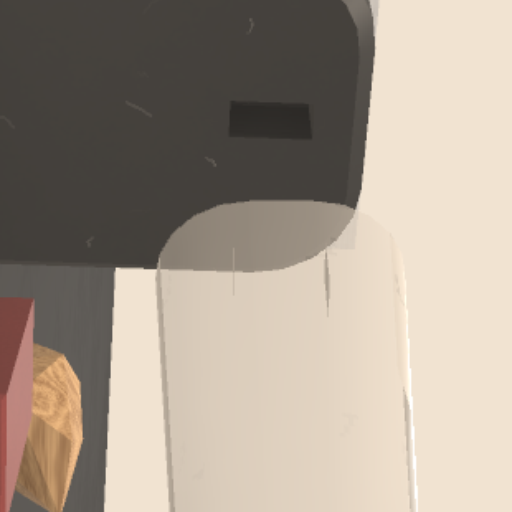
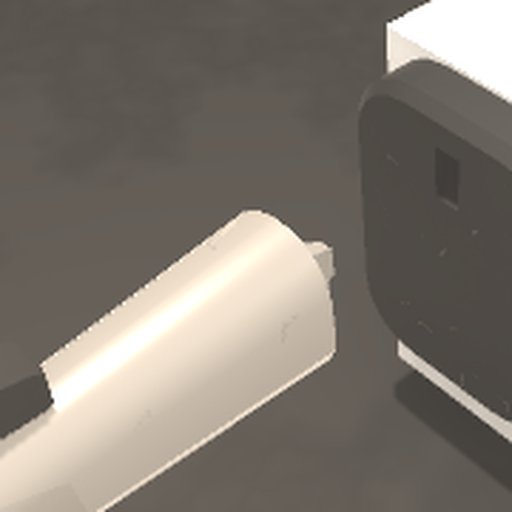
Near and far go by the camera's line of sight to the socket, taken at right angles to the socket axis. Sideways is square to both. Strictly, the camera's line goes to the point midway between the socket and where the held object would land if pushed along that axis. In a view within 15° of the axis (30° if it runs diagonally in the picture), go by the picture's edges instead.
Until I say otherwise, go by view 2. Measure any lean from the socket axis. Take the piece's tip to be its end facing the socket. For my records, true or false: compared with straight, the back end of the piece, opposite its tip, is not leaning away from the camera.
True
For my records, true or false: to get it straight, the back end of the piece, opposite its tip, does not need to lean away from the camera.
False
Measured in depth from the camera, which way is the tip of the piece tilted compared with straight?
Away from the camera
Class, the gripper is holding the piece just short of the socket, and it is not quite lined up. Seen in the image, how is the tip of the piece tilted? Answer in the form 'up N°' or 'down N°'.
up 2.3°
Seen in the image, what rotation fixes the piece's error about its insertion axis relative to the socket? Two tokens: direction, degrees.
clockwise 2.4
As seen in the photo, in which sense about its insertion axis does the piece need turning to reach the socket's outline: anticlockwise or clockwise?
clockwise
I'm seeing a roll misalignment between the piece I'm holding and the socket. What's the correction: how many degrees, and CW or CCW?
2.4° CW
